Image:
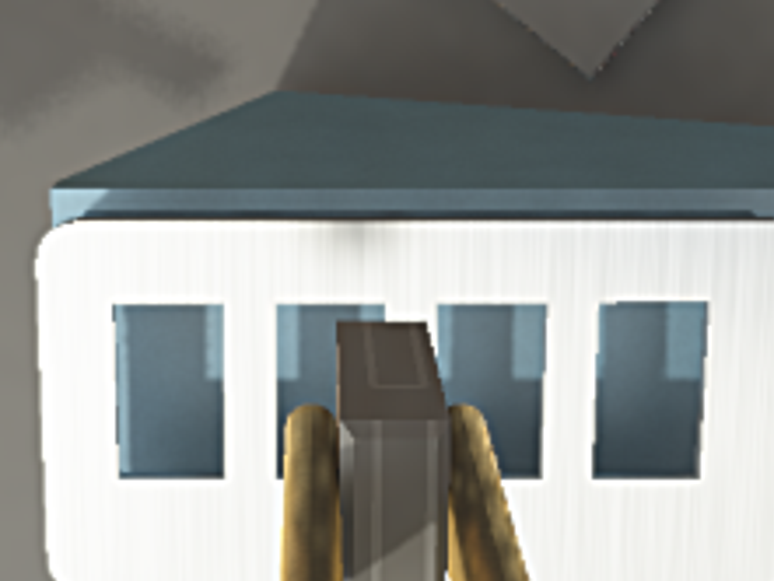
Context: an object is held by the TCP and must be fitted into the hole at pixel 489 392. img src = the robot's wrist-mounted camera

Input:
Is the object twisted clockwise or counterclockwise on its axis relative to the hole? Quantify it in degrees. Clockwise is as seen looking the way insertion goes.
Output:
0°

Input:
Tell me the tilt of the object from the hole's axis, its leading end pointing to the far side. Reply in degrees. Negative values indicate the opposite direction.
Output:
0

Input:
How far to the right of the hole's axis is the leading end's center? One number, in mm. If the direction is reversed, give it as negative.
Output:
-11.0

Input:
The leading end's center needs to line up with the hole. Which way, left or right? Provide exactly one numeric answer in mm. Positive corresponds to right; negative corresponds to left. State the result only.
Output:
+11.0

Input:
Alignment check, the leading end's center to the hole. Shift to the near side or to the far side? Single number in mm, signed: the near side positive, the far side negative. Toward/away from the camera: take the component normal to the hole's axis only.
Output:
-16.6

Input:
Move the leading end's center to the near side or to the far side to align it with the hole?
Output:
far side

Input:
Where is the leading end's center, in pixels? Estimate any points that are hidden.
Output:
(380,408)

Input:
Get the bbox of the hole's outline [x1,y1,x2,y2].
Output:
[433, 301, 547, 480]

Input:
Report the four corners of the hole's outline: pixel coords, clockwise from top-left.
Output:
(436,301), (547,301), (541,480), (433,480)

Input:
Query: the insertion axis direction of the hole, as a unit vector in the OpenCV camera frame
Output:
[0.00, -0.18, 0.98]

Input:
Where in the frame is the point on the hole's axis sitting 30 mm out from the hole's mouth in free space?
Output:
(532,522)

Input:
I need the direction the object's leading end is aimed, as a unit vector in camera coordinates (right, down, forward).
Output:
[0.00, -0.18, 0.98]

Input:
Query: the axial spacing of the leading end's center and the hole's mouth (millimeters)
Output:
34.9 mm

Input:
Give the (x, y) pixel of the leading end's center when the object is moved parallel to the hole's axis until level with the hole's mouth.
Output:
(364,279)

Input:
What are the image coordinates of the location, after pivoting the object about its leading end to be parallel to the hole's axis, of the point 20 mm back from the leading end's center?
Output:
(393,522)

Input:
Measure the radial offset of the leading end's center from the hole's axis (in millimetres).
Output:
19.9 mm
